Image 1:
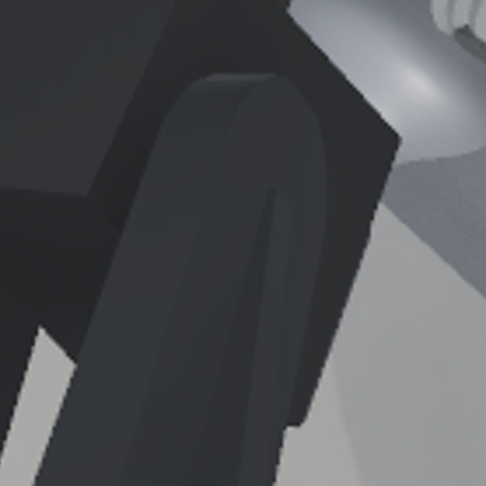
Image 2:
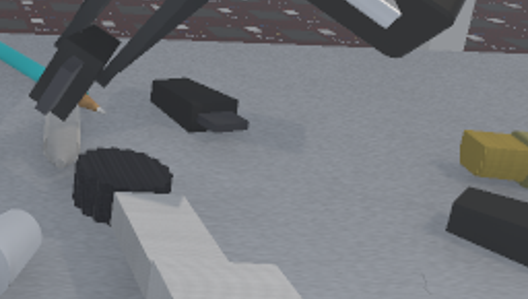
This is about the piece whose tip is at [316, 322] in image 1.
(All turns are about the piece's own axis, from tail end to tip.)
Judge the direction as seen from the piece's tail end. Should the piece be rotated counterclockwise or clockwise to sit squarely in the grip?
Counterclockwise

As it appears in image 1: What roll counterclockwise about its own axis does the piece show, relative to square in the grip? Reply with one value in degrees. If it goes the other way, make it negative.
-7
